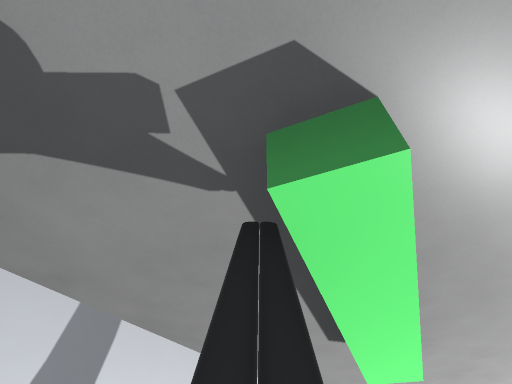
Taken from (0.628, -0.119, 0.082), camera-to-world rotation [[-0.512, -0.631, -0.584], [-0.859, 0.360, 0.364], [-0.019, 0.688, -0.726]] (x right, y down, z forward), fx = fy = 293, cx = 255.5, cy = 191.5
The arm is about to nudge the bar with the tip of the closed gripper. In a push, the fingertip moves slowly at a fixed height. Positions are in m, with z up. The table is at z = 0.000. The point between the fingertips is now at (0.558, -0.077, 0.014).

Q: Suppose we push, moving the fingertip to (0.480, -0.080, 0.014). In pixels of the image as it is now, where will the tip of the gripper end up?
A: (340, 309)

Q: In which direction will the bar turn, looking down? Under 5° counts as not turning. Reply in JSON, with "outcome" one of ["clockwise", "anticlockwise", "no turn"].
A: {"outcome": "no turn"}

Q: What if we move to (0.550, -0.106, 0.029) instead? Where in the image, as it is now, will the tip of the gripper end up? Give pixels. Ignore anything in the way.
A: (354, 249)

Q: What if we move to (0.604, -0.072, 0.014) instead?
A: (158, 138)
